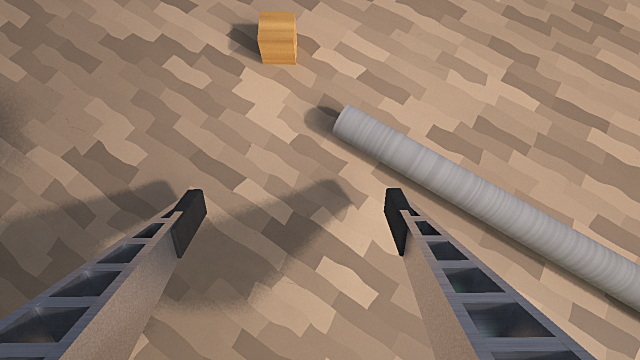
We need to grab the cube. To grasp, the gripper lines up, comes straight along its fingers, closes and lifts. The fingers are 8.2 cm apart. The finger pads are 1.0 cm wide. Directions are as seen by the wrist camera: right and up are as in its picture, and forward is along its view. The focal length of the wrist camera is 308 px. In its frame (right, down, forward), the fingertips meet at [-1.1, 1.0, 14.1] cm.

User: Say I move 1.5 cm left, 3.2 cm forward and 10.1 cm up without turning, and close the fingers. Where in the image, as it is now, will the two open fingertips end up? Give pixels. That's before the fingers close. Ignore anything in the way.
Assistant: [200, 16] and [346, 16]

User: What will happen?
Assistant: It's held firmly, and lifts cleanly.

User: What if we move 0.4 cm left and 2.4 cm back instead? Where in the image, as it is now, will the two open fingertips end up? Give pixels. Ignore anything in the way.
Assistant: [171, 205] and [387, 204]
